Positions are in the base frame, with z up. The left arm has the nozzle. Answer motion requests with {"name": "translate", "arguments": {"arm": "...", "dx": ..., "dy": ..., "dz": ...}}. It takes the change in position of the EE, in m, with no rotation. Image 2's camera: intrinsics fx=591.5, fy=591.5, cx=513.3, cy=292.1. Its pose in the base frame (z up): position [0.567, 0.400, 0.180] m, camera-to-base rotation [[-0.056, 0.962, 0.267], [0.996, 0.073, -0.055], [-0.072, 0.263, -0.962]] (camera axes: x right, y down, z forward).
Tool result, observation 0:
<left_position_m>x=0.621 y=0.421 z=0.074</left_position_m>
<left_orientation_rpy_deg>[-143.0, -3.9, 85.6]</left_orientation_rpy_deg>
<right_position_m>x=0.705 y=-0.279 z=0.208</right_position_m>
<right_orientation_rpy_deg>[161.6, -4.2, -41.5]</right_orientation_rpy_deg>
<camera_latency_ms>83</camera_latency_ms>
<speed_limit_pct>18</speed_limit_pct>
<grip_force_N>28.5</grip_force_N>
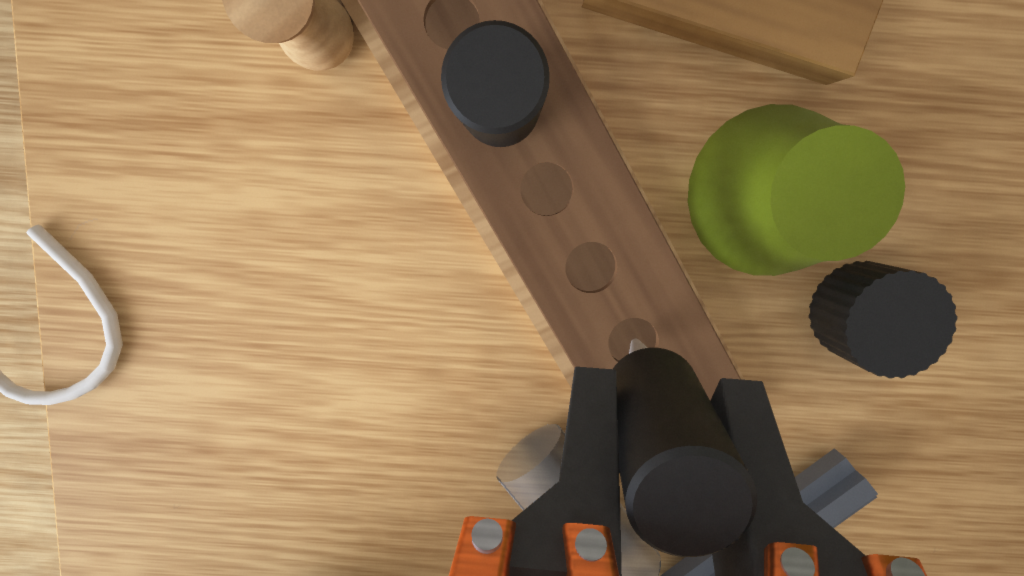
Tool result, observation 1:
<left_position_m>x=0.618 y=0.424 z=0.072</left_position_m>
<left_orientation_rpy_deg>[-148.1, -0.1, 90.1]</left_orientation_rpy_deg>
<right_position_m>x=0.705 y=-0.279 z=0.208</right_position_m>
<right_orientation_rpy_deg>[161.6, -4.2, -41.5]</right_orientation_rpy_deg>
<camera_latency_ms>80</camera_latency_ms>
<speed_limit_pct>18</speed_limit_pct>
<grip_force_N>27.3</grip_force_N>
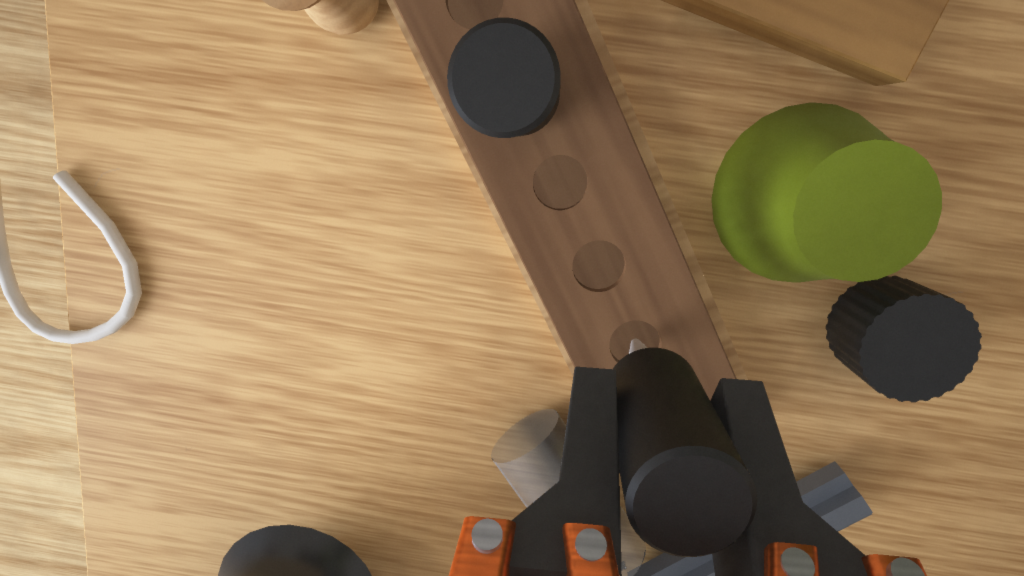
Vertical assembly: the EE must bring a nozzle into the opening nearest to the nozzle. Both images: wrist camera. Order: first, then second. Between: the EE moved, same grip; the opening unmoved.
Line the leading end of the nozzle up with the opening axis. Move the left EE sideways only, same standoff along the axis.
{"name": "translate", "arguments": {"arm": "left", "dx": 0.001, "dy": 0.000, "dz": 0.000}}
